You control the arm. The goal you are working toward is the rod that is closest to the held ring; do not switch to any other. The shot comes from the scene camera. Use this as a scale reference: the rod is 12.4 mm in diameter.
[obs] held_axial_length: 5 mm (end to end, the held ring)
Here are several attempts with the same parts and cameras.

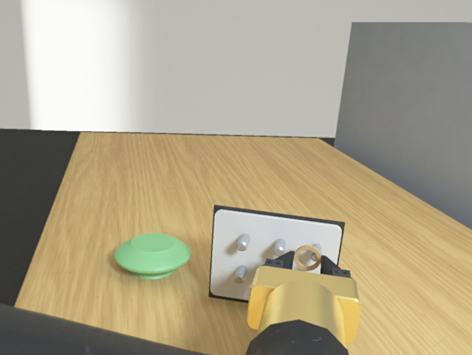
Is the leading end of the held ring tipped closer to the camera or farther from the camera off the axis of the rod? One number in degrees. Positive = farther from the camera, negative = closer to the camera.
0
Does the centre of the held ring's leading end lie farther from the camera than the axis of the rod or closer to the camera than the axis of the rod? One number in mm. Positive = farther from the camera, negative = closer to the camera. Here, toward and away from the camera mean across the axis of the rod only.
0
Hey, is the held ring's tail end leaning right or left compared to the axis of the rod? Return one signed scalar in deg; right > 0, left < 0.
0
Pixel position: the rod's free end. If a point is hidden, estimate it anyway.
(316, 257)

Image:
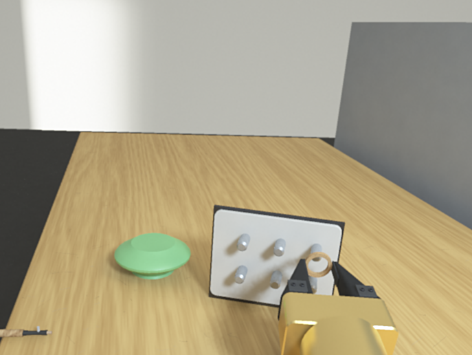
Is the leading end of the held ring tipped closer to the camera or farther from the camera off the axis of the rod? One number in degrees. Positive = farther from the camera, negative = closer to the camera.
-4
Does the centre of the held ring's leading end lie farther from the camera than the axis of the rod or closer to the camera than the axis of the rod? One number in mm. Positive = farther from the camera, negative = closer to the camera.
0
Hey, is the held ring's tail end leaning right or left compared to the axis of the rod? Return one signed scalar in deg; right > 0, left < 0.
+10
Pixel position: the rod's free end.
(316, 257)

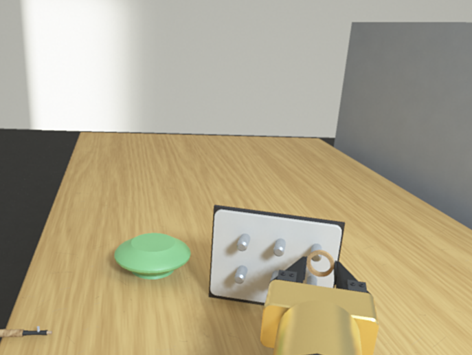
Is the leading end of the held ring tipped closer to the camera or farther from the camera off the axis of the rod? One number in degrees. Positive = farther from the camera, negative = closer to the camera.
+2
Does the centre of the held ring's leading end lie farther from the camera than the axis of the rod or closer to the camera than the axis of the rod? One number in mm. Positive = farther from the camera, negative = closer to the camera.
-1
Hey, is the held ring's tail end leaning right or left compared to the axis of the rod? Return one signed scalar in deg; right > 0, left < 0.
-11
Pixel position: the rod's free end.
(316, 257)

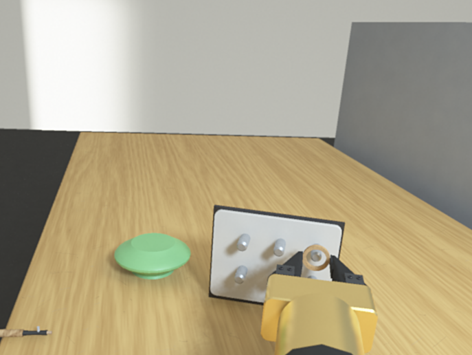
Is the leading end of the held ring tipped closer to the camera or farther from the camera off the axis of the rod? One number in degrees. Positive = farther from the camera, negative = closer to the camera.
0
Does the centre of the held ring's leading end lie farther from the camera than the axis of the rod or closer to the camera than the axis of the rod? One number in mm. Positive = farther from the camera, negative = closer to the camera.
-5
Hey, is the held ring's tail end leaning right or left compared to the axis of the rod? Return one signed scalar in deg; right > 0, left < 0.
0
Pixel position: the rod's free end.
(316, 257)

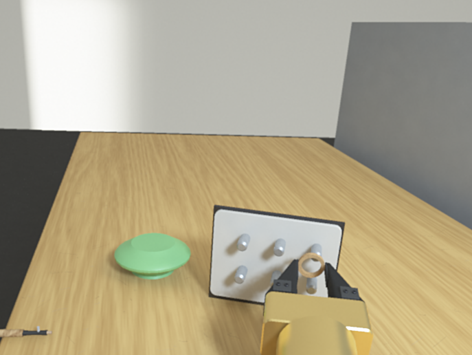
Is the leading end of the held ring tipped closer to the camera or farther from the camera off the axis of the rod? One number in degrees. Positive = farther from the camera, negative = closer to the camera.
-5
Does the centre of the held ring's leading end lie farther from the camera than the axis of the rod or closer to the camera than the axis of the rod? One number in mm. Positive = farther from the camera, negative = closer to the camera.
+7
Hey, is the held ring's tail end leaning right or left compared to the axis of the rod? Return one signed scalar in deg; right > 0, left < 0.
+4
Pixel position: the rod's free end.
(316, 257)

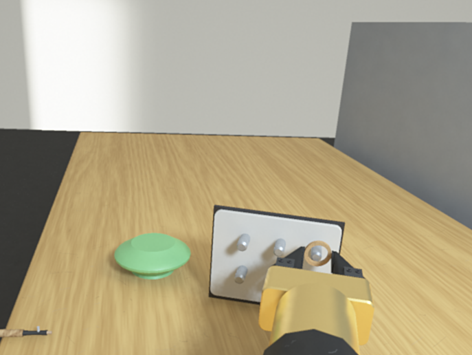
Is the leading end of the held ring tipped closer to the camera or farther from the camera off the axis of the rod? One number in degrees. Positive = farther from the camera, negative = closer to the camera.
-2
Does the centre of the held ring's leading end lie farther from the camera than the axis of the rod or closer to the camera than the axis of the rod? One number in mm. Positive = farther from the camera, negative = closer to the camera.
-8
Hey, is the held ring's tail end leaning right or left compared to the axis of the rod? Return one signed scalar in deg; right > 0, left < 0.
+7
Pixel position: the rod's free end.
(316, 257)

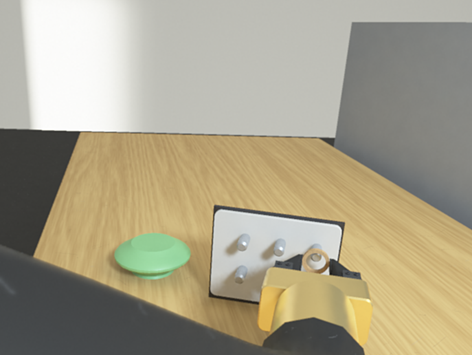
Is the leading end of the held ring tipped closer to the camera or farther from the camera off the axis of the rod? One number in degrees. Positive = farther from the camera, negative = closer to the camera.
0
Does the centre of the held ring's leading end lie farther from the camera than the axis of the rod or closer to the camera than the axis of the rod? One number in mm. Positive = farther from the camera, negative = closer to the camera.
+2
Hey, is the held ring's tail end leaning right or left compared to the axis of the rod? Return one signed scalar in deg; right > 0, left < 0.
-1
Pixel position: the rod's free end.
(316, 257)
